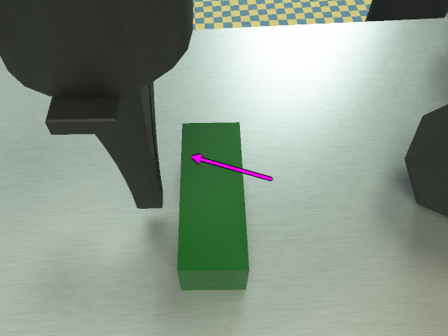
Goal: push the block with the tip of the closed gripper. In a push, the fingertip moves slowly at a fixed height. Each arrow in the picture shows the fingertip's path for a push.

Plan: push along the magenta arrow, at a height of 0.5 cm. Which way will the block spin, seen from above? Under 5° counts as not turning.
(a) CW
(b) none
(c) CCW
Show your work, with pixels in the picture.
The push goes from [271, 179] to [193, 157].
In the picture, it goes mostly left.
The center of mass is at [212, 201]. Projected to the push's height, it's at [212, 208].
The push's line passes above the center of mass.
Pushing left, above the center of mass, turns it counterclockwise.
Answer: c
